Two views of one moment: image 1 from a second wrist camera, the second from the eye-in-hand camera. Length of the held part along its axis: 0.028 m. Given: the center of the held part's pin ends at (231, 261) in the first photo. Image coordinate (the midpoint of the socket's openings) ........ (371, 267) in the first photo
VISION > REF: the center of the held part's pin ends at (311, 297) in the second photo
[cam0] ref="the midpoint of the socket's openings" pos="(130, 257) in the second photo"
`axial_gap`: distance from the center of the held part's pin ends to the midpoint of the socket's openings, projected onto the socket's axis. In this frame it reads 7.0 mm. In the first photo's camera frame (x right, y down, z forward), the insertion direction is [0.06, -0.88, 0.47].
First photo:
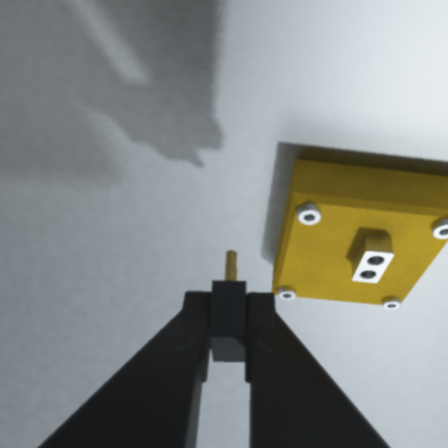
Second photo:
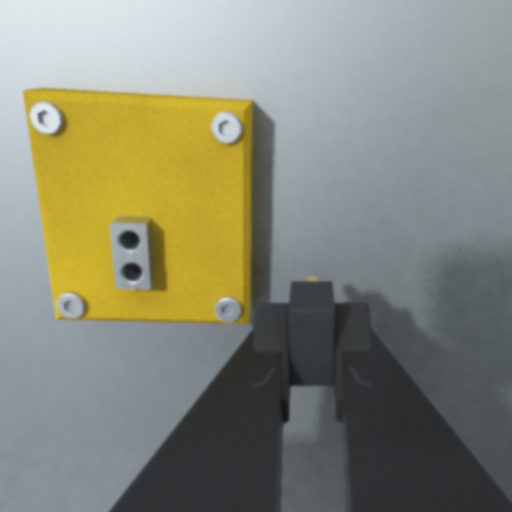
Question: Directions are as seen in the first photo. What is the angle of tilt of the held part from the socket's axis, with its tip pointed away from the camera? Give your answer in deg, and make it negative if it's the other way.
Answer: 0

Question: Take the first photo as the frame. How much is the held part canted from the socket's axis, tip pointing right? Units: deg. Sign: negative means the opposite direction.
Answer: -3

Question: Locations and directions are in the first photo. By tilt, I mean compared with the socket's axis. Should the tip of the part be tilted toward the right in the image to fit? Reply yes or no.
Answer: yes

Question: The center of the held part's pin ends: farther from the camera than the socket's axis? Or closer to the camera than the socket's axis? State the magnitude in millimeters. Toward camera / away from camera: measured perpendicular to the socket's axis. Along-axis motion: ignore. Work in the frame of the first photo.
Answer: Closer, 13.4 mm

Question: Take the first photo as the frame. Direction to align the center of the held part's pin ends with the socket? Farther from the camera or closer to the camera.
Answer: Farther

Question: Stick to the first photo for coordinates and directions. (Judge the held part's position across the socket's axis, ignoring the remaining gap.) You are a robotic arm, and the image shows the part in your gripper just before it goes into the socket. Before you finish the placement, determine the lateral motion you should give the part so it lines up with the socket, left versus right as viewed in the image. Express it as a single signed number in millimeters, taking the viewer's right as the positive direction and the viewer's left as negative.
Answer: +42.2 mm

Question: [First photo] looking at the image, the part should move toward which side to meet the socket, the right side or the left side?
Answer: the right side

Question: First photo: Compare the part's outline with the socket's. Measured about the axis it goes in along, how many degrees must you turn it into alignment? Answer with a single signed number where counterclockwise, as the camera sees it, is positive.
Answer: -3 degrees

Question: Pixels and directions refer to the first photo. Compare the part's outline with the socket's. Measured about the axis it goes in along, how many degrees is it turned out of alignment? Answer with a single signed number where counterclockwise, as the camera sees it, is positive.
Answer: +3 degrees
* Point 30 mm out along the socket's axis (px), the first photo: (377, 356)
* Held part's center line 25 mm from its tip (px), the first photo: (228, 340)
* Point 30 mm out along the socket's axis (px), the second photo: (96, 304)
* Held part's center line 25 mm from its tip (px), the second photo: (312, 343)
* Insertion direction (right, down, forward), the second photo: [-0.07, -0.43, 0.90]
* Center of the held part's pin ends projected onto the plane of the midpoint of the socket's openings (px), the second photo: (310, 287)
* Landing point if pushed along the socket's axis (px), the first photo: (233, 241)
